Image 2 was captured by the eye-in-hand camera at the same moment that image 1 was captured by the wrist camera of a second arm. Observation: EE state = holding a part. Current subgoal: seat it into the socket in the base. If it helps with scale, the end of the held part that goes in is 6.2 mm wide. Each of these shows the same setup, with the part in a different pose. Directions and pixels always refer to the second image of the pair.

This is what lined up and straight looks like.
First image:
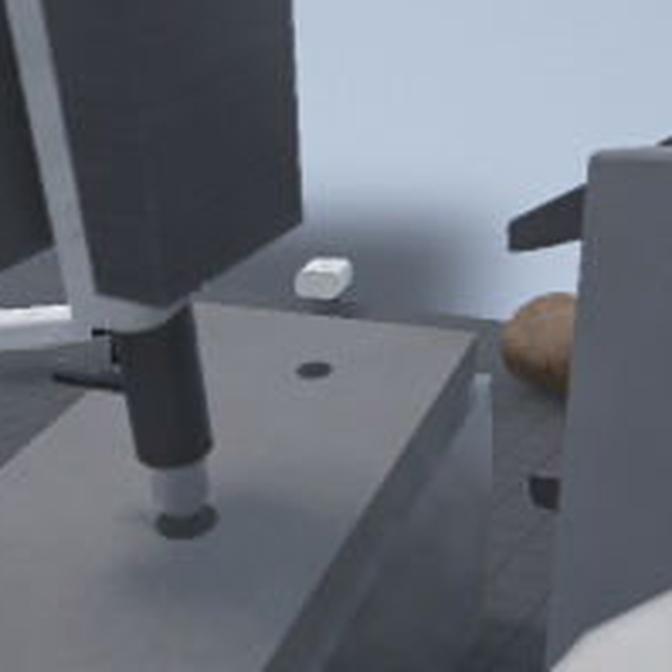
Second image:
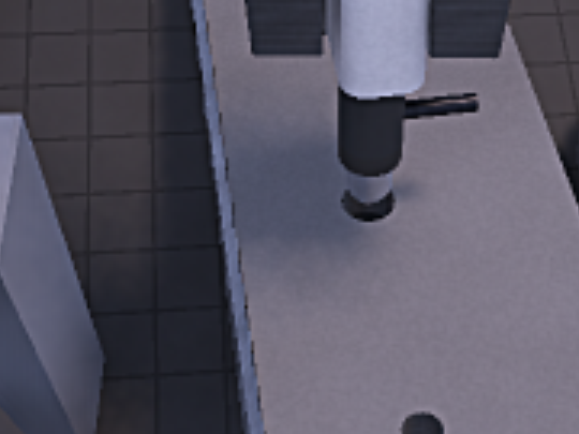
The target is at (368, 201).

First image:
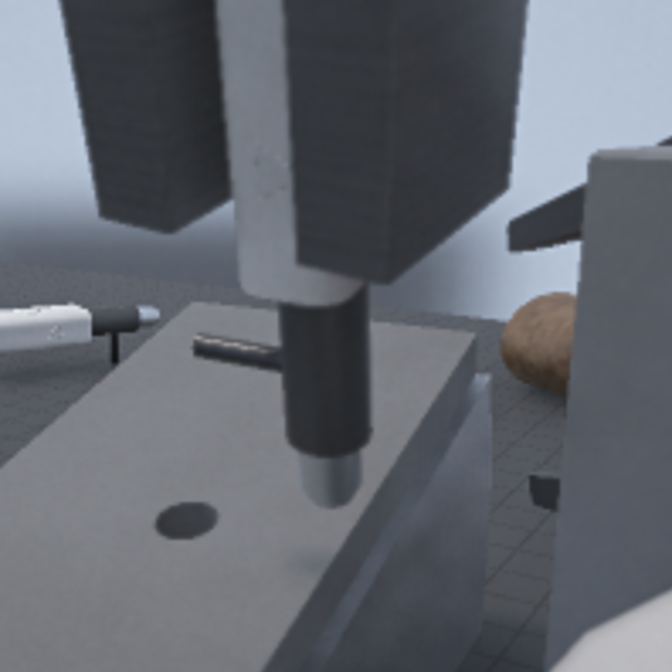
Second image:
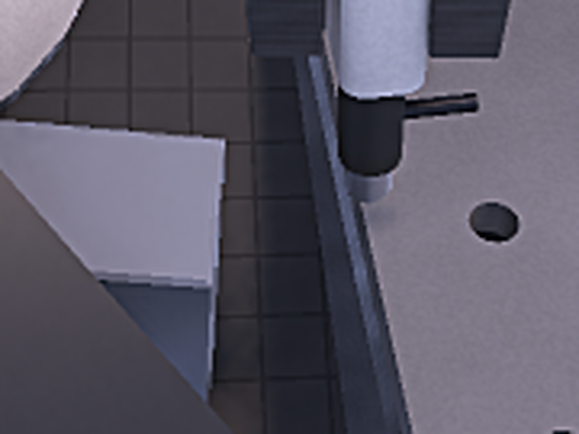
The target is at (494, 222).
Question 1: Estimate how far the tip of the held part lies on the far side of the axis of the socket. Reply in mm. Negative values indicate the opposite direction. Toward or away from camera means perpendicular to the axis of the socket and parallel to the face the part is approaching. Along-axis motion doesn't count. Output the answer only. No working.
-5.3
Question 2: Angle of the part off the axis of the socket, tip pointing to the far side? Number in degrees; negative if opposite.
0
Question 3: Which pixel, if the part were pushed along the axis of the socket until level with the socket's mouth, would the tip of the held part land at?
(364, 228)

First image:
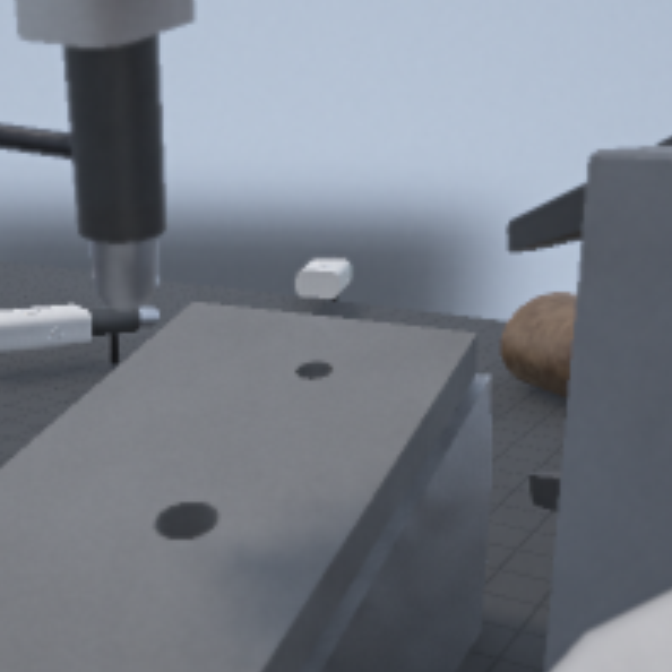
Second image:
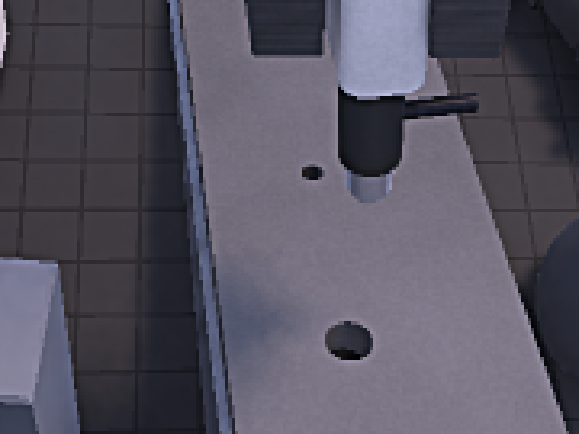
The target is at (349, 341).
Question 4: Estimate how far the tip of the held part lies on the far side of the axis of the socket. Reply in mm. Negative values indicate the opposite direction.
2.9
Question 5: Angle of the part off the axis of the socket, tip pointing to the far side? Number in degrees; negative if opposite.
5
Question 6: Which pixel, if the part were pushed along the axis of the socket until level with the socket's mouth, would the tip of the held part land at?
(350, 325)

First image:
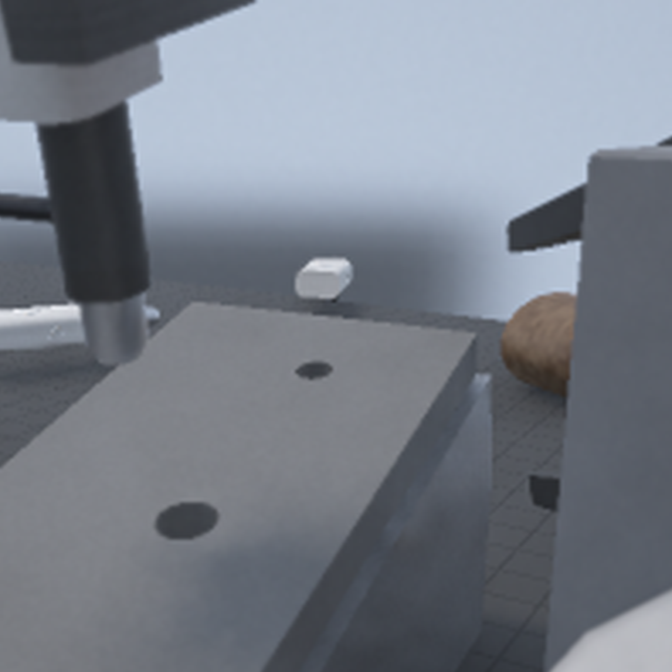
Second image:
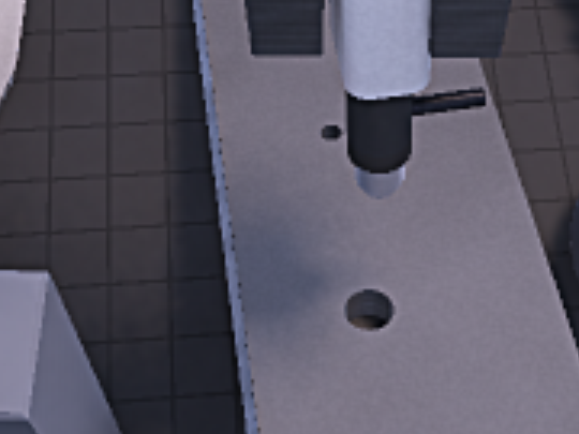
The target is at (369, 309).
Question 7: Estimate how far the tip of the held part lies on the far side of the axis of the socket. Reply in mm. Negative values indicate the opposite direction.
4.2
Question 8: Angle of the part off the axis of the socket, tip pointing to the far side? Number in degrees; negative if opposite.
1
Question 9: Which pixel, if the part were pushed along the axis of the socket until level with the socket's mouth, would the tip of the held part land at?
(377, 286)

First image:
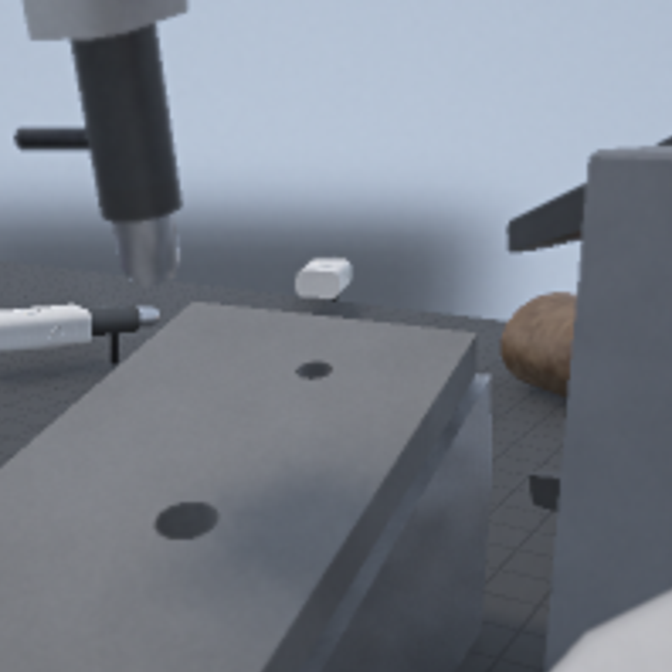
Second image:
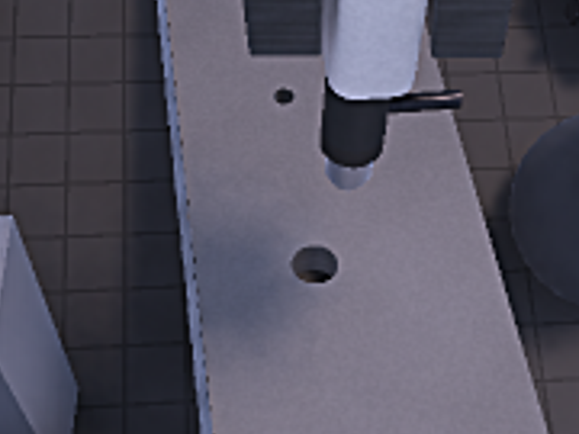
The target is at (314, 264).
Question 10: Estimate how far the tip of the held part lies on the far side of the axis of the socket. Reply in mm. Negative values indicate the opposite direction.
-4.8
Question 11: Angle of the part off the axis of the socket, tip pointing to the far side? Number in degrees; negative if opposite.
2
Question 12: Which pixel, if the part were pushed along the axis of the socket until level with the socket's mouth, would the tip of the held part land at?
(339, 291)
